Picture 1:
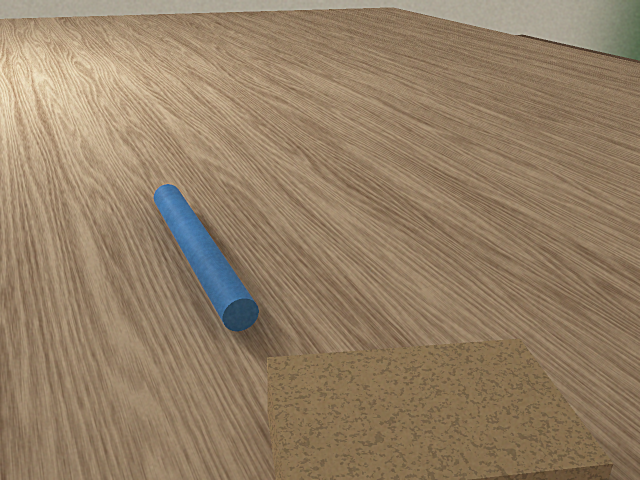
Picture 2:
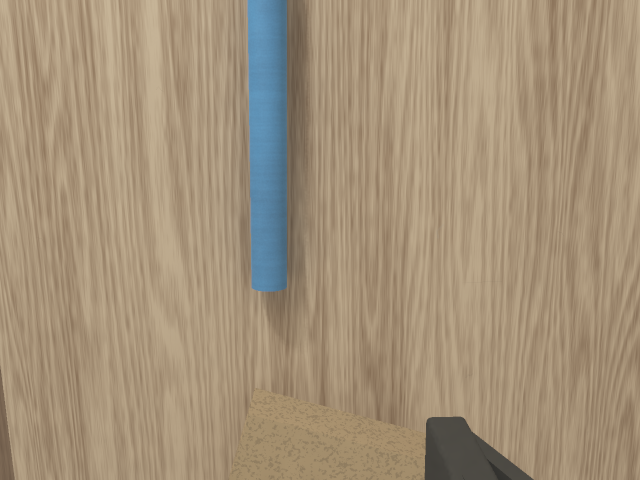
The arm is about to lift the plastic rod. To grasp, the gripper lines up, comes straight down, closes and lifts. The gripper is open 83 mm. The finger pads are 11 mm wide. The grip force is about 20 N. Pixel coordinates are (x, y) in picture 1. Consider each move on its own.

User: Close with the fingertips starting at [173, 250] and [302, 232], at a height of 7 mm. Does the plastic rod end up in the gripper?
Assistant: Yes.

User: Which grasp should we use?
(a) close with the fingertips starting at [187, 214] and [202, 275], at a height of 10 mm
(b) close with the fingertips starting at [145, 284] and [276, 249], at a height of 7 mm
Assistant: (b)

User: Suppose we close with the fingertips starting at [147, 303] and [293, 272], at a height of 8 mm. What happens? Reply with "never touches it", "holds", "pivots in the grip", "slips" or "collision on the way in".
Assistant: holds

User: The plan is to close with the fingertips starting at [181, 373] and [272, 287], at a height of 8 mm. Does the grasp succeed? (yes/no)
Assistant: no

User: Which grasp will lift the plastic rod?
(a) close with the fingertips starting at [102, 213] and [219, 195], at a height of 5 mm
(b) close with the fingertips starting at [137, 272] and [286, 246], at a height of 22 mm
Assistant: (a)

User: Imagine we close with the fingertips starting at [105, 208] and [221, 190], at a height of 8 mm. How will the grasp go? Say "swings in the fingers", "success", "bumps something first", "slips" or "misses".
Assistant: success

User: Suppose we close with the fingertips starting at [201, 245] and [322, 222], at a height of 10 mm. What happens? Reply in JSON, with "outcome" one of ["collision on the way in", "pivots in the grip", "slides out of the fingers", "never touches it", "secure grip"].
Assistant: {"outcome": "collision on the way in"}

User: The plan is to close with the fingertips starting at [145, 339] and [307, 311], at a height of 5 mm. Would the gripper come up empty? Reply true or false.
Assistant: false
